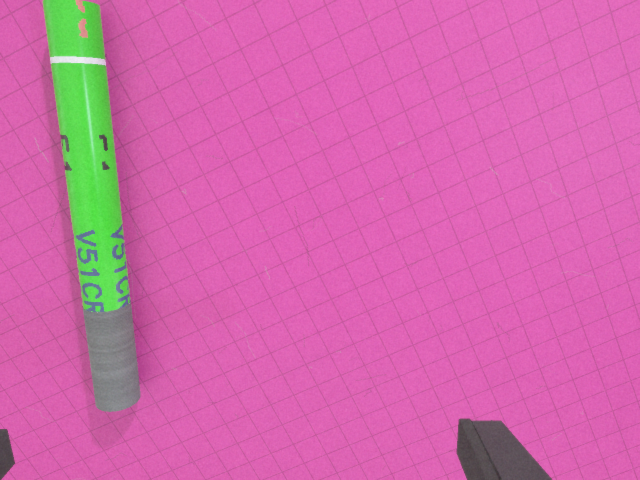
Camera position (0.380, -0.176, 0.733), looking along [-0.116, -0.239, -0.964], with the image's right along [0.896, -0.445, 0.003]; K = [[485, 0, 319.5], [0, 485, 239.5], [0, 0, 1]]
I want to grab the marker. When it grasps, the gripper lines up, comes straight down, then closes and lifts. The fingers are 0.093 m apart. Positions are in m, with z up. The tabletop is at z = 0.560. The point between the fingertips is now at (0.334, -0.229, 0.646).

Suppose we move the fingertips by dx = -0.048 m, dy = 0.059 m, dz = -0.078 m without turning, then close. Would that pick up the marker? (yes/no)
yes
